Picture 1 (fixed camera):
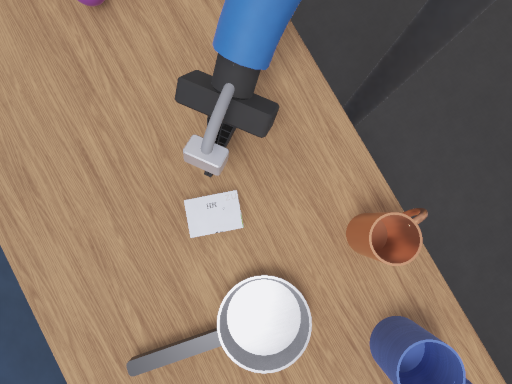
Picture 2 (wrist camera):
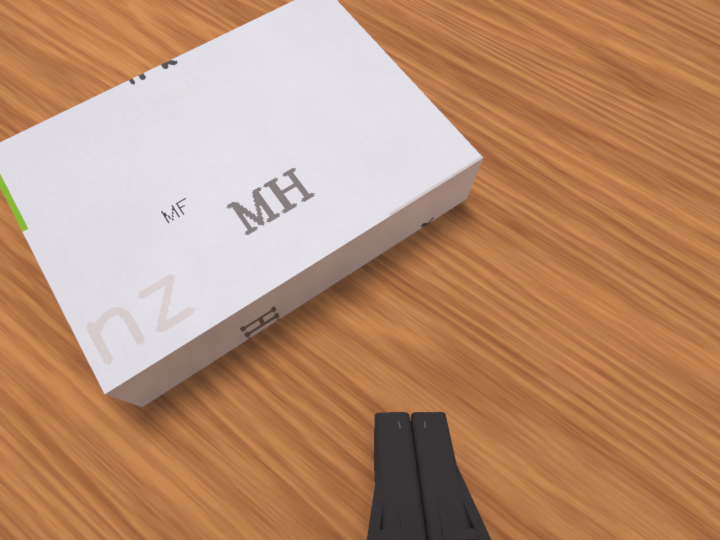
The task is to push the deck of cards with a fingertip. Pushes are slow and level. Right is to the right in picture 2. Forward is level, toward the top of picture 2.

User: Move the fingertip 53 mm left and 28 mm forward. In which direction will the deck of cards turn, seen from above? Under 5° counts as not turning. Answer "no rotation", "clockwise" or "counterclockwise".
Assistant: clockwise

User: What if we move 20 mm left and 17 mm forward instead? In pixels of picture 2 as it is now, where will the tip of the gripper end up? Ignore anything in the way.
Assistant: (303, 341)
